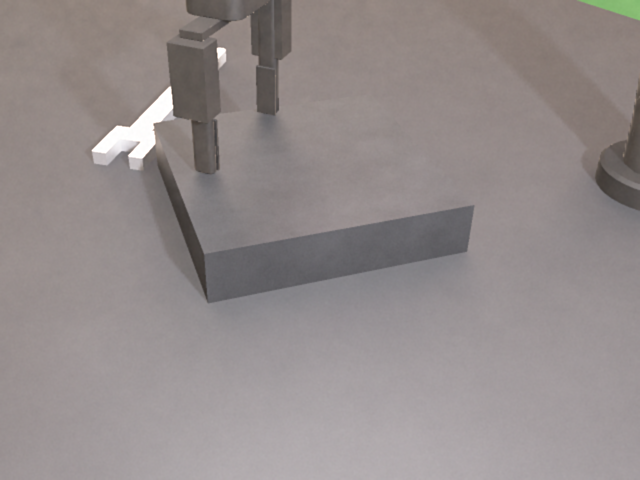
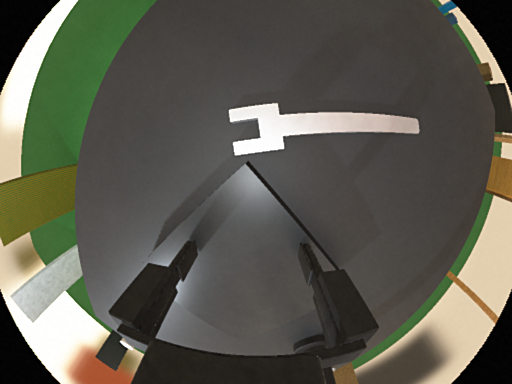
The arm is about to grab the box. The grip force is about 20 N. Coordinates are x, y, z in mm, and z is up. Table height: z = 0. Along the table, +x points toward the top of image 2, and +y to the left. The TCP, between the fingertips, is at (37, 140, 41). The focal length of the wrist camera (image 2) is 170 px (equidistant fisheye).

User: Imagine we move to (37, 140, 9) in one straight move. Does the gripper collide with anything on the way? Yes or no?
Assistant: Yes
